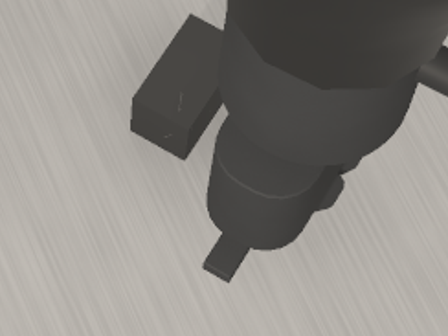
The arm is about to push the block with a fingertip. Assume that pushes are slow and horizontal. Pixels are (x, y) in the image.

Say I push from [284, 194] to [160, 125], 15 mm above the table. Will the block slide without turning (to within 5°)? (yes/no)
no
